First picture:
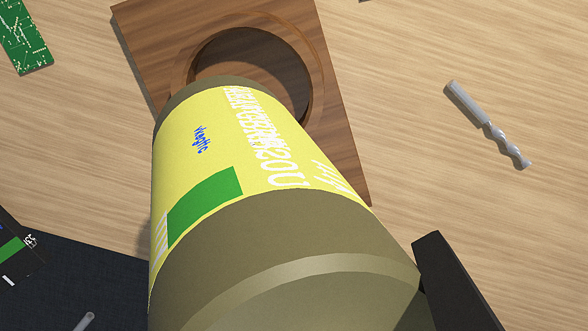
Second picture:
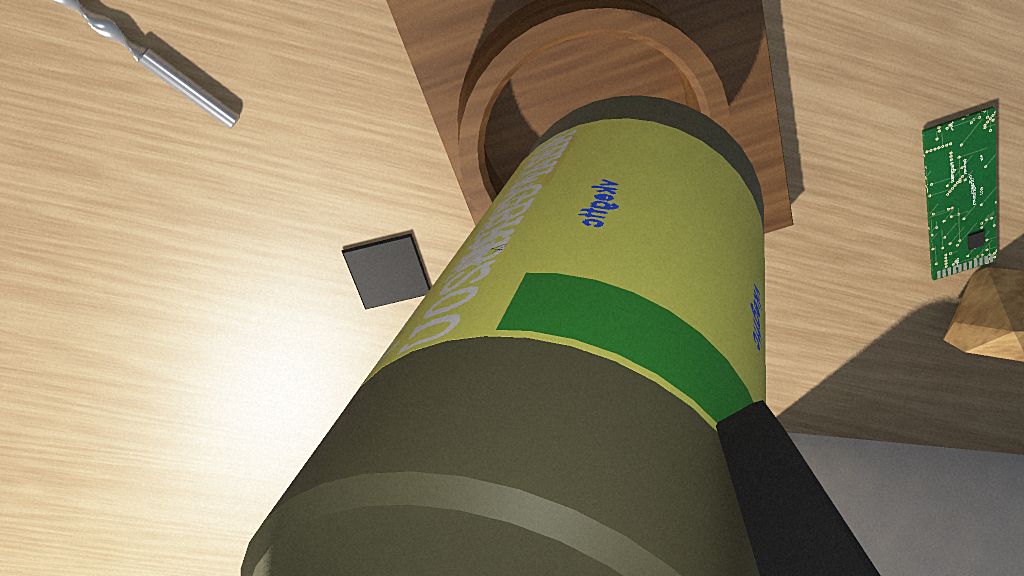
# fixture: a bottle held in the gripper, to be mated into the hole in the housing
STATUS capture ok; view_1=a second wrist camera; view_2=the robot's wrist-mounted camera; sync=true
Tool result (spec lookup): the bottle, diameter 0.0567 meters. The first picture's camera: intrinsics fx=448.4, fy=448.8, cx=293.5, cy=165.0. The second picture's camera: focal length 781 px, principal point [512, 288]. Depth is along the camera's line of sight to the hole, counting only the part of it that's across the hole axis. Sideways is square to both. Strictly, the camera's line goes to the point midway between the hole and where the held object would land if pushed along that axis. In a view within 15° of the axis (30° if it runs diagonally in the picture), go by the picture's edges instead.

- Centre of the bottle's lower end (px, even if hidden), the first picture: [224, 142]
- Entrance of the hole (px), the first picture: [246, 96]
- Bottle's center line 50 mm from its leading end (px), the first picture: [245, 200]
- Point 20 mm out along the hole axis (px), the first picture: [239, 107]
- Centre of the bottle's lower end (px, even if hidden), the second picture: [635, 214]
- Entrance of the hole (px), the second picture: [594, 149]
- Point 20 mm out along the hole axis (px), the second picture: [606, 177]
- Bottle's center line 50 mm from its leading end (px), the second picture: [598, 328]
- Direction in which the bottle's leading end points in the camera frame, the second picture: [0.27, -0.49, 0.83]
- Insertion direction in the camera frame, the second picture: [-0.07, -0.53, 0.85]
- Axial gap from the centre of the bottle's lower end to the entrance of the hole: 52.9 mm
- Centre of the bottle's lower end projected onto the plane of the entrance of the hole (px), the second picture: [598, 131]
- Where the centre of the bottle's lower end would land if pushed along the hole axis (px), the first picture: [245, 106]

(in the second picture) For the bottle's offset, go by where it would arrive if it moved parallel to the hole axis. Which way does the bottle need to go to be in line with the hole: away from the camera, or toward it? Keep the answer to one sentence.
It needs to go away from the camera.

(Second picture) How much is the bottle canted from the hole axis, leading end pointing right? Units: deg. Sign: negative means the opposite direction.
17

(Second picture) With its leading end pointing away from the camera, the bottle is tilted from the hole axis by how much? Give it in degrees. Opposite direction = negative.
10

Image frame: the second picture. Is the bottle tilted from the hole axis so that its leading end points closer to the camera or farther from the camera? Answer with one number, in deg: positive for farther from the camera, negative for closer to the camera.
10
